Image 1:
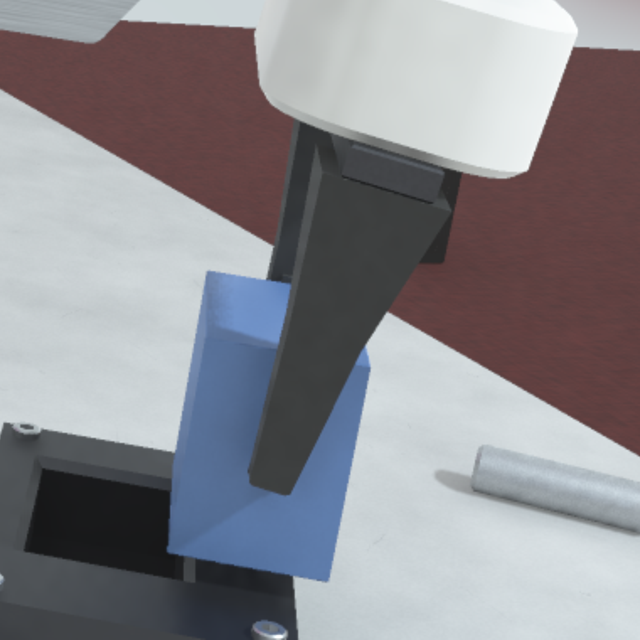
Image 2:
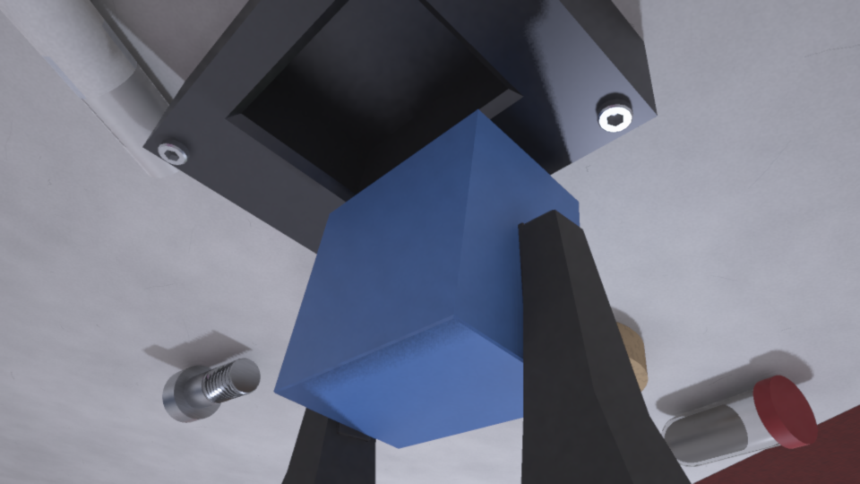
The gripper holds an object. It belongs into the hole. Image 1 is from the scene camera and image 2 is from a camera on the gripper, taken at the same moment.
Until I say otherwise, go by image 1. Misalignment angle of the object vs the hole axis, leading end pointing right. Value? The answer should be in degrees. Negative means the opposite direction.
0
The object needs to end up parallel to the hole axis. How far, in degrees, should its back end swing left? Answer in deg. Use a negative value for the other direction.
0
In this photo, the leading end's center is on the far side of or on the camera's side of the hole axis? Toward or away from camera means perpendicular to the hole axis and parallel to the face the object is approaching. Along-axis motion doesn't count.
camera's side
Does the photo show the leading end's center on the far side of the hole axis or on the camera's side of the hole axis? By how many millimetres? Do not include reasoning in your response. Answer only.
camera's side, 1.5 mm
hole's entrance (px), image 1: (110, 514)
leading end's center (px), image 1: (246, 521)
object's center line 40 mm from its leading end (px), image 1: (280, 333)
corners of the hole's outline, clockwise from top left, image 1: (43, 459), (188, 485), (184, 576), (23, 547)
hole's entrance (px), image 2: (365, 108)
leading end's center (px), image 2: (448, 206)
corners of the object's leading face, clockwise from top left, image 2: (329, 212), (478, 108), (578, 200), (426, 276)
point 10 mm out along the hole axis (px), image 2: (354, 142)
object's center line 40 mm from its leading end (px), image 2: (423, 376)
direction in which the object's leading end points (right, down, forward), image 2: [0.12, -0.77, 0.62]
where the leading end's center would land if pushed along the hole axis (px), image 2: (450, 189)
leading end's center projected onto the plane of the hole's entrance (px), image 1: (241, 544)
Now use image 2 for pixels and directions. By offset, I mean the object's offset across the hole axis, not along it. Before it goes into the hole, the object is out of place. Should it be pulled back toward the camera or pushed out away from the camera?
Pulled back
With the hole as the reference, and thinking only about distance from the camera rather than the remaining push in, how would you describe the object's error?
Further from the camera than the target
